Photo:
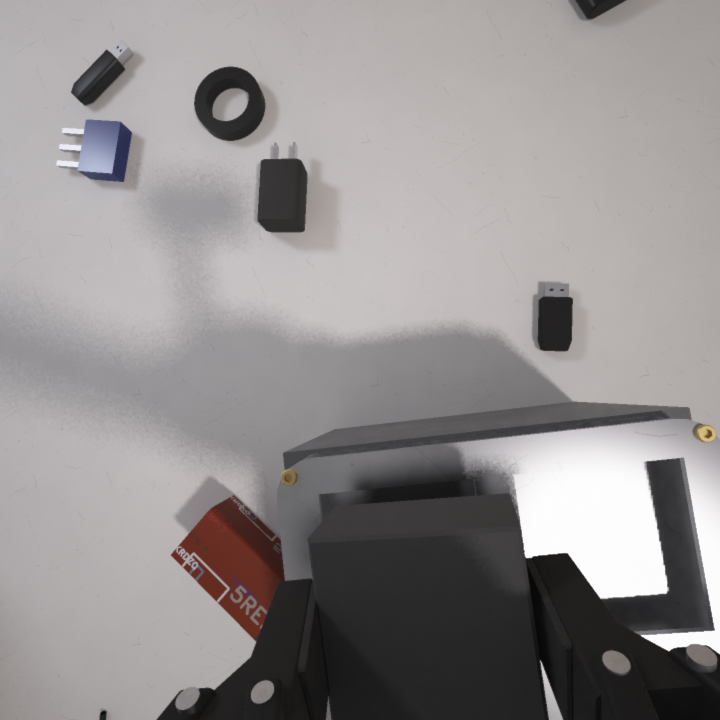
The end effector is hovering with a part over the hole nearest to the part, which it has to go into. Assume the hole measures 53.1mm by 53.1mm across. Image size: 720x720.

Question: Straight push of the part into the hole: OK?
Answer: Not yet. Swing the part's back end 6° right and 4° towards the camera, pivoting on its leading end. Move the part 8.0 mm left and 1.8 mm away from the camera. Then push it straight in.
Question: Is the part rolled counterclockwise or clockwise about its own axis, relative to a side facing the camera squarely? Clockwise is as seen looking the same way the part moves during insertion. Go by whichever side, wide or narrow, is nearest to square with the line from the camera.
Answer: counterclockwise
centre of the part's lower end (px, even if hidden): [431, 586]
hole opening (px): [405, 567]
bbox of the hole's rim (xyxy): [318, 478, 497, 655]
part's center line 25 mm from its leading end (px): [424, 636]
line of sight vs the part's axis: 26°
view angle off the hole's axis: 20°
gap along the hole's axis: 19.1 mm
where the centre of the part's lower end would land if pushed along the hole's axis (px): [429, 562]
